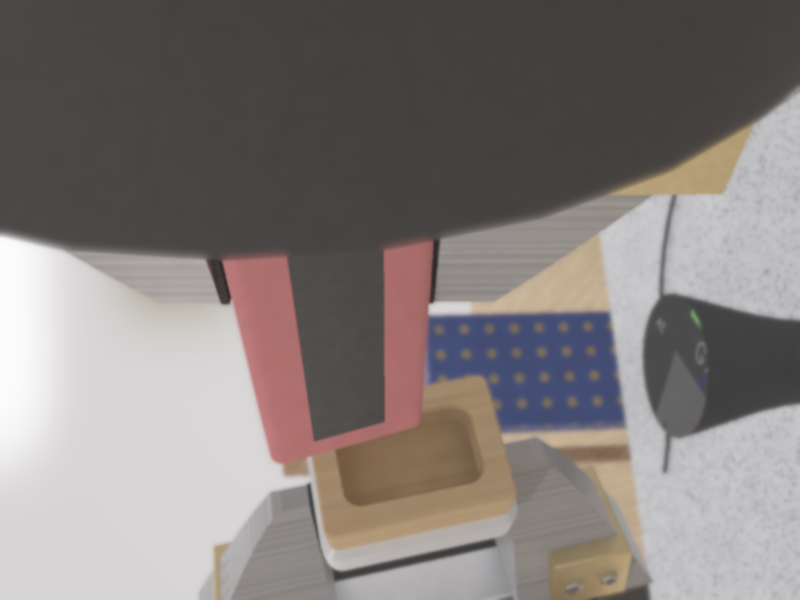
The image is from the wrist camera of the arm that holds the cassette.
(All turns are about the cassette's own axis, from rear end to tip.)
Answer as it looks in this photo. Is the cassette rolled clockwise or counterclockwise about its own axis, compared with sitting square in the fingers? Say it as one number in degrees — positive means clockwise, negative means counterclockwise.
-17
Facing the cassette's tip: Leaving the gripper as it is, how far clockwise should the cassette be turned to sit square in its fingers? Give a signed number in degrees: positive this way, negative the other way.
-17
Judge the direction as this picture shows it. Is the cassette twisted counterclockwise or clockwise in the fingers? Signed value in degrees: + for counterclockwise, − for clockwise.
17
